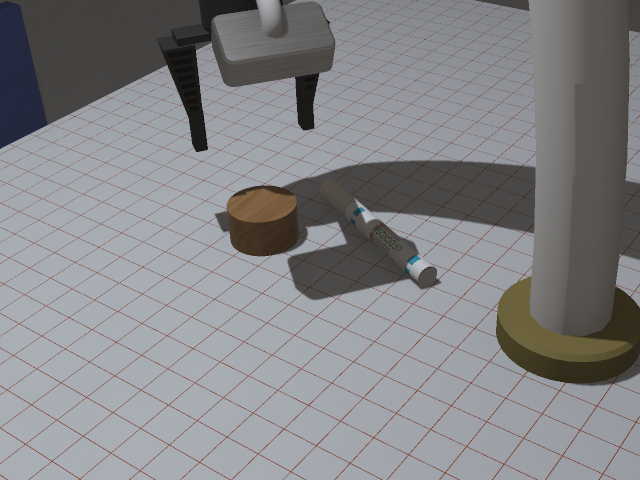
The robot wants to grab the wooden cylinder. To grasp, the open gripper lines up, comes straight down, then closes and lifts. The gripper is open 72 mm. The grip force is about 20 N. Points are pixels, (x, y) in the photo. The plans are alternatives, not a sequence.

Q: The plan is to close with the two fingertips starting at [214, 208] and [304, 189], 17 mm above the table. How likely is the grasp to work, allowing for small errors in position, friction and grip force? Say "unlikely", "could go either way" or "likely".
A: unlikely

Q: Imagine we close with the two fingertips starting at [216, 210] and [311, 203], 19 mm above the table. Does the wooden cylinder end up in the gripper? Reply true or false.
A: true

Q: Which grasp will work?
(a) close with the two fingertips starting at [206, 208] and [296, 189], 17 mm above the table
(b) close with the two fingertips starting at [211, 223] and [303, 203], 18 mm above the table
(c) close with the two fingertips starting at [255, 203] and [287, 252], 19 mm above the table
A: (b)

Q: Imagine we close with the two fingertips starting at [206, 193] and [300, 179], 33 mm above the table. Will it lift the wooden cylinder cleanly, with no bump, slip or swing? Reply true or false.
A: false

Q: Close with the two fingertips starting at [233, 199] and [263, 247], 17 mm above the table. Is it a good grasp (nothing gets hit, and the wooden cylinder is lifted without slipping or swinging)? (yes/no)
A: yes

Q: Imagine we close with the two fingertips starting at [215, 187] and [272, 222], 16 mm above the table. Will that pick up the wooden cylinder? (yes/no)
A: no

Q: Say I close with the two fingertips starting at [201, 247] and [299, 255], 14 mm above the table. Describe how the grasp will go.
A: The fingers miss it, and close on air.

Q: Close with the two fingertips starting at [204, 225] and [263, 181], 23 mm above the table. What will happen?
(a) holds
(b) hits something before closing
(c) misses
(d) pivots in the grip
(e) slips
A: e

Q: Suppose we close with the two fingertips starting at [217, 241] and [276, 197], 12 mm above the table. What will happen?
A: It's held firmly, and lifts cleanly.

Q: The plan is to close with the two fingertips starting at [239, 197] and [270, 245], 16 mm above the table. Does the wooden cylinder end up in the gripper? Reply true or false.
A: true
